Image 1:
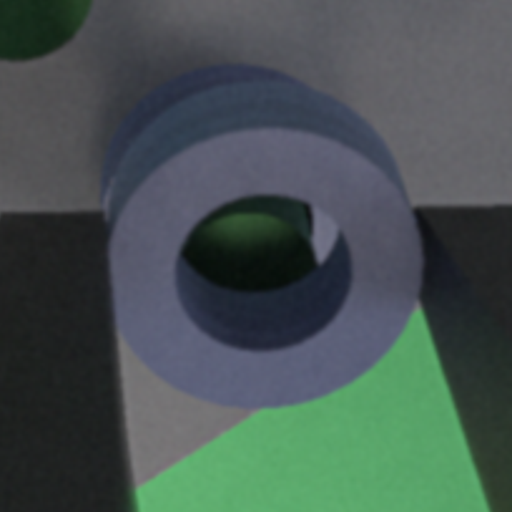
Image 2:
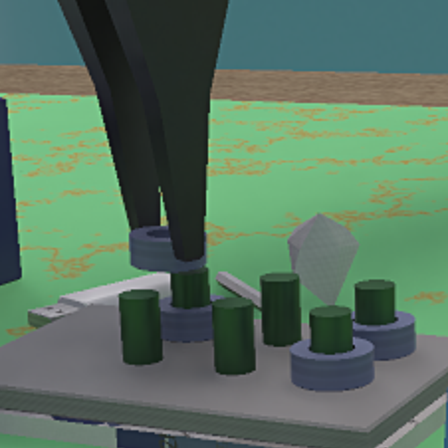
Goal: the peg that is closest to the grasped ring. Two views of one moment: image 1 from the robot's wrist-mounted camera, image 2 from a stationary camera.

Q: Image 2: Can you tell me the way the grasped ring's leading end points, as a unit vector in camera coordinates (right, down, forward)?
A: [-0.01, 0.94, 0.34]
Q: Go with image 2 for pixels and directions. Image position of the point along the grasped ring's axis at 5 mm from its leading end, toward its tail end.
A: (168, 244)
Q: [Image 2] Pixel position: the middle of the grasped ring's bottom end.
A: (168, 263)
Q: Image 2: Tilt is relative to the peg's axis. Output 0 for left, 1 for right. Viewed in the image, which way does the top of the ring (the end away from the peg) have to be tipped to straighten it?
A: 0
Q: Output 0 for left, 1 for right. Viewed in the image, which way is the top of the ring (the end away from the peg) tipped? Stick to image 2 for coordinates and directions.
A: 1
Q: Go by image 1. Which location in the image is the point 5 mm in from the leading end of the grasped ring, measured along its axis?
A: (260, 253)
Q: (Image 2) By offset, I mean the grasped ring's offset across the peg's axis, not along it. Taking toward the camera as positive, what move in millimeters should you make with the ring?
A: -2 mm
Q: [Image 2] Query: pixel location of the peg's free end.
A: (189, 269)
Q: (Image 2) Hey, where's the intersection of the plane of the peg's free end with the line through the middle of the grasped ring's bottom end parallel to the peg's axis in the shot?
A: (168, 272)
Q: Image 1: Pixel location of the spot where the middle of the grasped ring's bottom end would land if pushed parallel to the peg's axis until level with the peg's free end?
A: (252, 204)
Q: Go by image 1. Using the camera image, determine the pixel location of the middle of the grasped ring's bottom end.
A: (255, 218)
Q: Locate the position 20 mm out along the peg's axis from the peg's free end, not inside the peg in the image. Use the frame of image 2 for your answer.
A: (185, 194)
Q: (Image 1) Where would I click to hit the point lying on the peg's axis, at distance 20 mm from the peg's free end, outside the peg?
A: (271, 423)
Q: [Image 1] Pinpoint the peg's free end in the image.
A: (246, 281)
